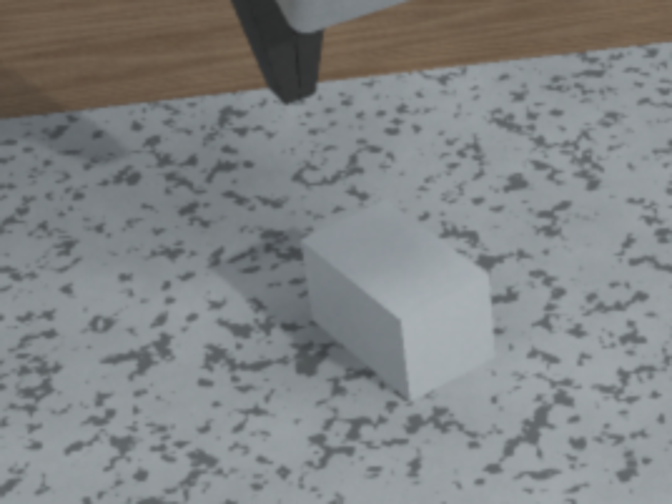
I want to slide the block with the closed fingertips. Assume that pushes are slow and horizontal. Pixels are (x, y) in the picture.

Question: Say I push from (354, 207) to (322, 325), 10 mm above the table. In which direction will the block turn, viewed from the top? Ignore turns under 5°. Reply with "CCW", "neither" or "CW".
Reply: CCW
